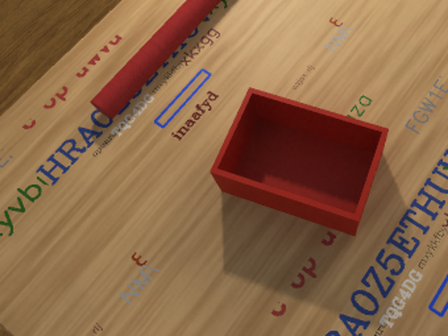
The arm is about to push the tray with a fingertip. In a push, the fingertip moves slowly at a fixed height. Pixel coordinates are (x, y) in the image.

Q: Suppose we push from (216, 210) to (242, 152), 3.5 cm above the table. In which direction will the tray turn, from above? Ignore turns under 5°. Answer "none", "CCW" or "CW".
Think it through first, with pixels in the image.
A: In the image, it goes mostly up.
The center of mass is at (302, 163). Projected to the push's height, it's at (301, 153).
The push's line passes left of the center of mass.
Pushing up, left of the center of mass, turns it clockwise.
Answer: CW
